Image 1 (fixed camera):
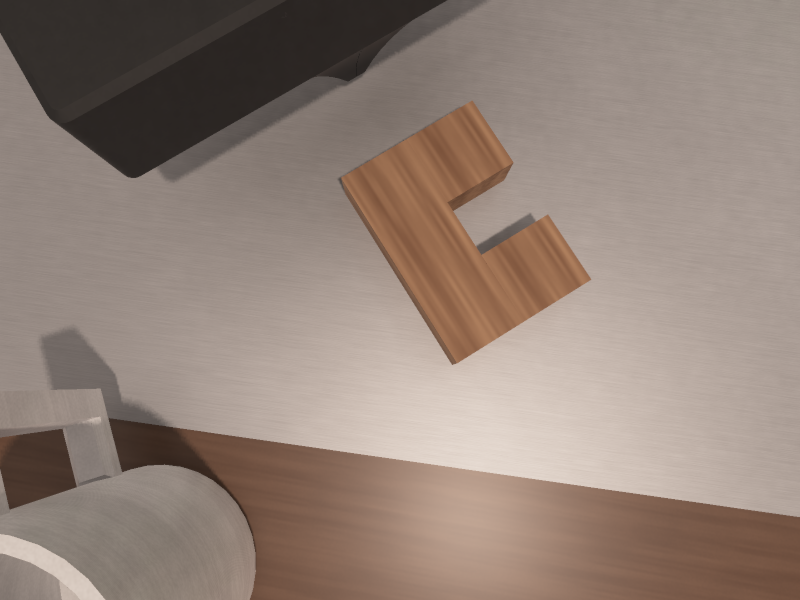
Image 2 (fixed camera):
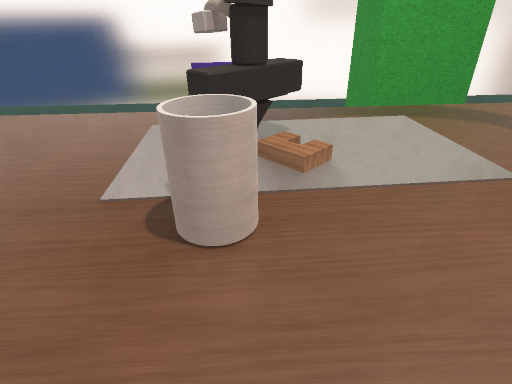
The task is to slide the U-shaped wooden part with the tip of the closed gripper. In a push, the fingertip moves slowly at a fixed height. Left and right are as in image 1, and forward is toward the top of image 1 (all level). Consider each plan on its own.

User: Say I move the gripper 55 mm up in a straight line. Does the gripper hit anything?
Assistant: No.

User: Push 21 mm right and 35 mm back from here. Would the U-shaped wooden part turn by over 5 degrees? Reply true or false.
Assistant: false

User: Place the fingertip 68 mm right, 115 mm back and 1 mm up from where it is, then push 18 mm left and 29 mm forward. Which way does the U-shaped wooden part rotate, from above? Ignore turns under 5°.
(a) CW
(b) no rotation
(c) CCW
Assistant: b
